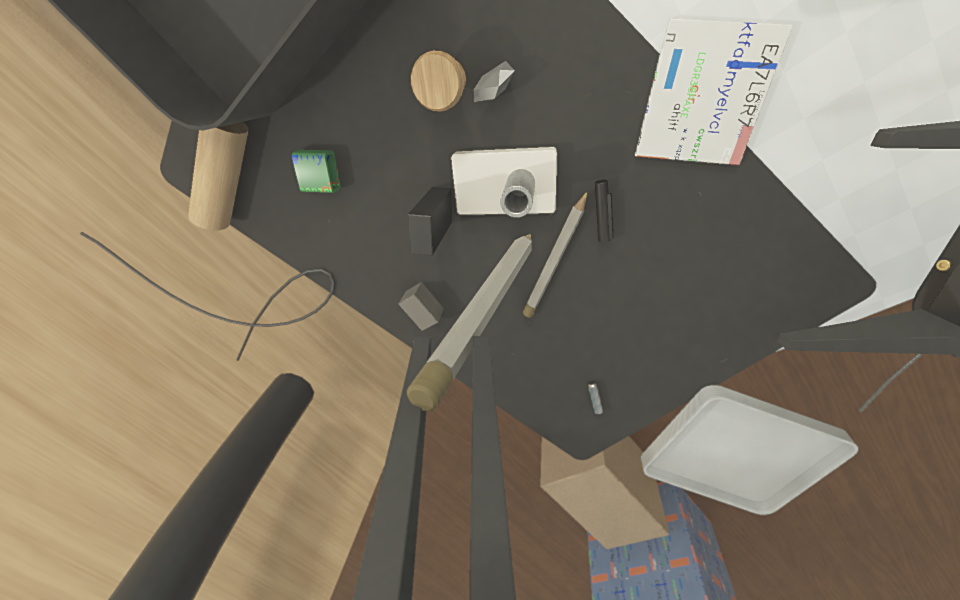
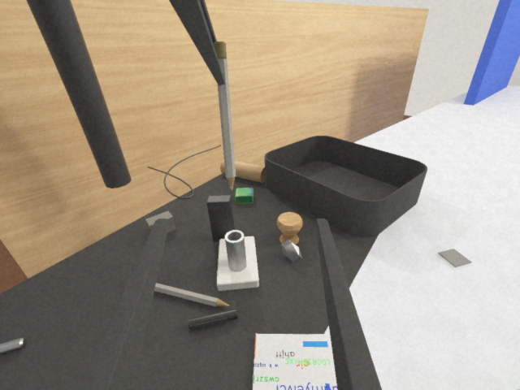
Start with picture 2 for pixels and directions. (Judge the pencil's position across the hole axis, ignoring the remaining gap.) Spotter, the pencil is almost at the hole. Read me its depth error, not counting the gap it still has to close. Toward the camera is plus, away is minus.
+12.2 mm
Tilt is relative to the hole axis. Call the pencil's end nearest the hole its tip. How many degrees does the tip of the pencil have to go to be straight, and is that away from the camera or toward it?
11.2°, away from the camera
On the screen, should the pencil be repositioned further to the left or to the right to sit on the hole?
It should be repositioned further to the left.
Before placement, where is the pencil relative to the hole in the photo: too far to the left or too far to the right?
It's too far to the right.
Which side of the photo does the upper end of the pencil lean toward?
The right.
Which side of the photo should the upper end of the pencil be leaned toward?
The left.
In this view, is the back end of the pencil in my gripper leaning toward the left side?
No
